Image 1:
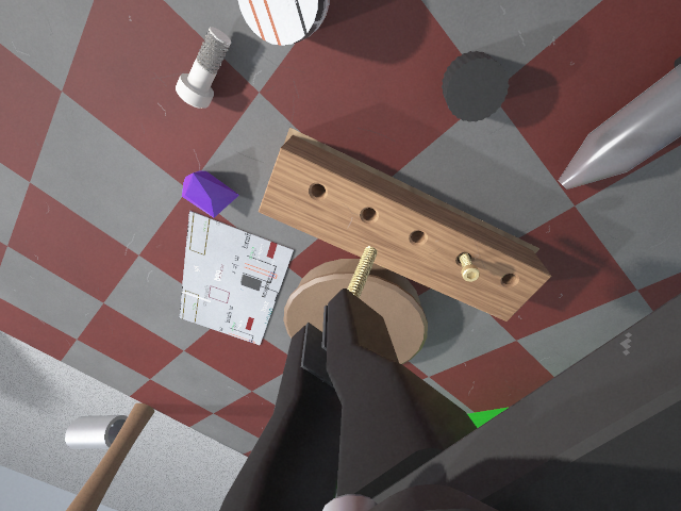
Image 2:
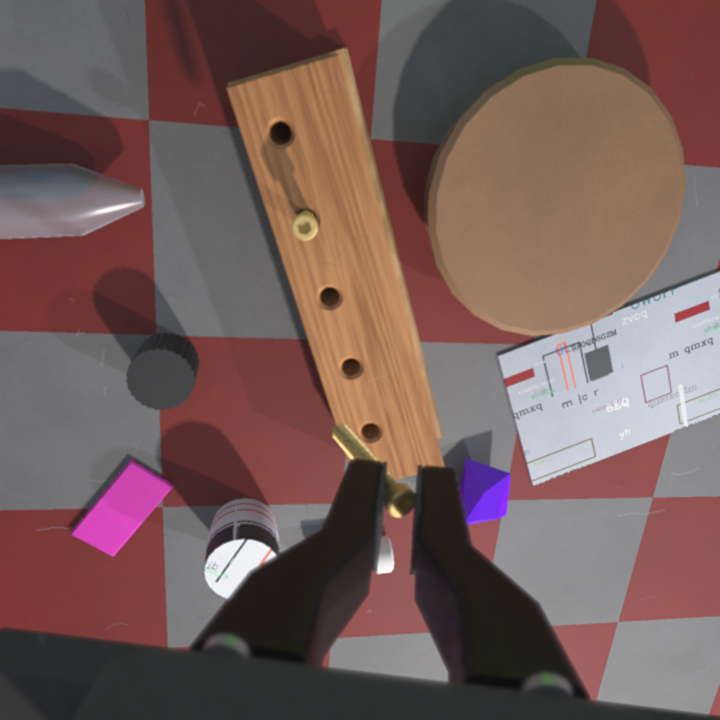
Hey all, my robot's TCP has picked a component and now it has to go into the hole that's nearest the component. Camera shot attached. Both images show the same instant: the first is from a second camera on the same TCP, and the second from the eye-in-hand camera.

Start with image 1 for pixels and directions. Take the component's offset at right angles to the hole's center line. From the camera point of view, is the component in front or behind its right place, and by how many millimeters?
In front, 3.8 mm
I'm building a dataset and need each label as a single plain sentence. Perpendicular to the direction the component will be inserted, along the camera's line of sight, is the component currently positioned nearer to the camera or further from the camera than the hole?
It is positioned nearer to the camera.
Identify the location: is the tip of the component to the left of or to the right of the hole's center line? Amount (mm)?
1.2 mm right
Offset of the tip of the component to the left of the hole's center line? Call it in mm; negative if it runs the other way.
-1.2
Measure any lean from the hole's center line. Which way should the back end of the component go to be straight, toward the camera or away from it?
Toward the camera, by 17°.
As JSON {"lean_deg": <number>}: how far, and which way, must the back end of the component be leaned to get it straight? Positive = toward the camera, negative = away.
{"lean_deg": 17}
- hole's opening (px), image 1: [369, 215]
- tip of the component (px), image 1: [371, 250]
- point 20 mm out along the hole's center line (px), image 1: [367, 240]
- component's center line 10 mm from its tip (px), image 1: [360, 275]
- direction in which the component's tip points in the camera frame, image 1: [0.35, -0.71, 0.62]
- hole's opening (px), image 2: [351, 368]
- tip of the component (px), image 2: [339, 430]
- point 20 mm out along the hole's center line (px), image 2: [353, 399]
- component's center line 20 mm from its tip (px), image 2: [378, 475]
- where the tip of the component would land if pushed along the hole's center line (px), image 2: [337, 373]
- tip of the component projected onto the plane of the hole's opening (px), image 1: [372, 206]
